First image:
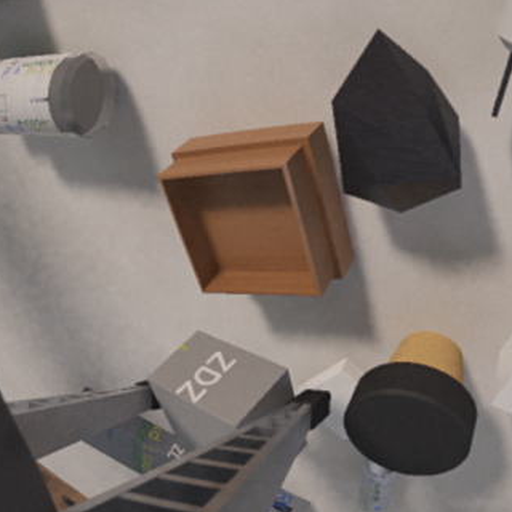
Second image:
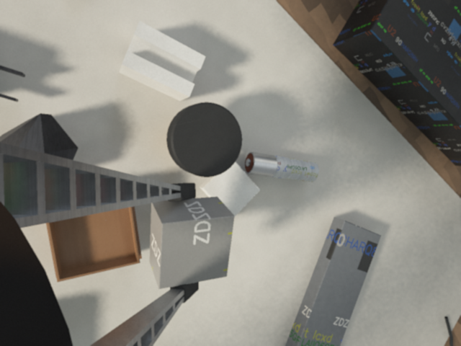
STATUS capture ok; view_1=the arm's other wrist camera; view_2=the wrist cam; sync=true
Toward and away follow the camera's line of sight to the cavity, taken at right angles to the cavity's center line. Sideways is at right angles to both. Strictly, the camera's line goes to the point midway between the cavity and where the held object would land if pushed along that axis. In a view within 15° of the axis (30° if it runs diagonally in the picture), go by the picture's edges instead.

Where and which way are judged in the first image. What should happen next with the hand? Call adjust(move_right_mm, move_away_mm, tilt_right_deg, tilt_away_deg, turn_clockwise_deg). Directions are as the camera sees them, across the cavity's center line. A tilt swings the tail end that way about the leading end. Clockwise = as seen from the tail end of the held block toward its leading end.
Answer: adjust(-28.7, -31.9, 10, -11, -7)
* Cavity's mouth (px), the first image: (238, 236)
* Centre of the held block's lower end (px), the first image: (253, 387)
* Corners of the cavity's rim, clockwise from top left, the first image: (161, 179), (282, 167), (316, 293), (203, 290)
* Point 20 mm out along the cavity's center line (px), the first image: (203, 276)
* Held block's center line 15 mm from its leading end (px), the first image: (221, 421)
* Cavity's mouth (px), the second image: (94, 235)
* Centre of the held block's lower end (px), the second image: (183, 228)
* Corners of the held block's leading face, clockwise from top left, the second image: (151, 201), (217, 196), (211, 252), (149, 261)
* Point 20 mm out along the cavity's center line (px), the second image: (93, 247)
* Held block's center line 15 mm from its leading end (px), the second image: (192, 244)
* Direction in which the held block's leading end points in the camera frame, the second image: [-0.40, -0.35, 0.85]
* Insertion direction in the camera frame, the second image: [-0.36, -0.11, 0.93]
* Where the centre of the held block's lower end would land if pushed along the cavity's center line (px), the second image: (176, 221)
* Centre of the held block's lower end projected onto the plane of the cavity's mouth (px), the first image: (274, 352)
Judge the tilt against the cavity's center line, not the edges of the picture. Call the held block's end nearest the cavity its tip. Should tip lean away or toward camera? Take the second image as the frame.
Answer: away
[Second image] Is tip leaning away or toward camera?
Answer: toward
